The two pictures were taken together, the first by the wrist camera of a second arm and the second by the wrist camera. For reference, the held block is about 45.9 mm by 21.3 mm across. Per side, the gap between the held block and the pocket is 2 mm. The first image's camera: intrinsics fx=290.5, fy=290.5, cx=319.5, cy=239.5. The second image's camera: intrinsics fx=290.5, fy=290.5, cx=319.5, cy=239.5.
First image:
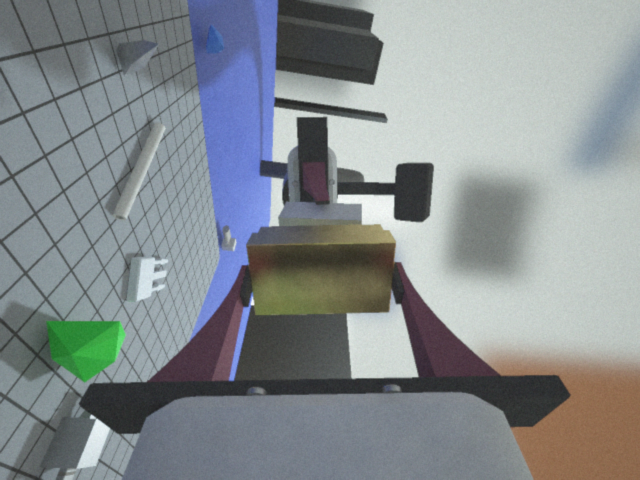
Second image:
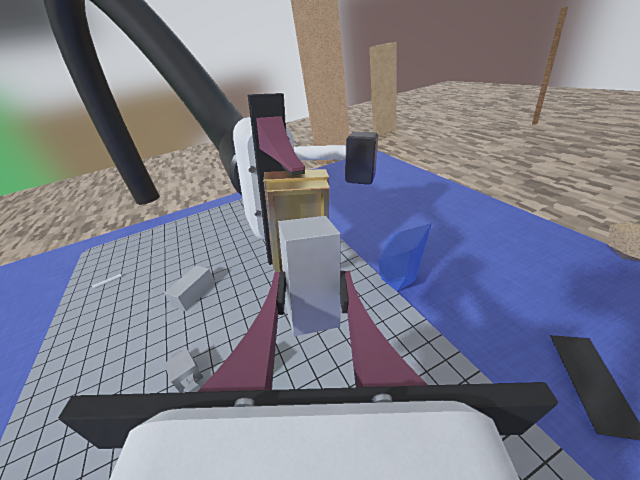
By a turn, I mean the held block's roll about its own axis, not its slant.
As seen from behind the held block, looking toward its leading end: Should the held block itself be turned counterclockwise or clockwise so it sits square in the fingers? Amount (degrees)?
Clockwise, 2°
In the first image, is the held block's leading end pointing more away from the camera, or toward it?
Toward
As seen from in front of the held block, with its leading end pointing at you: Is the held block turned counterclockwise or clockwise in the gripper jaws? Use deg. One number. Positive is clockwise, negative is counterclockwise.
+2
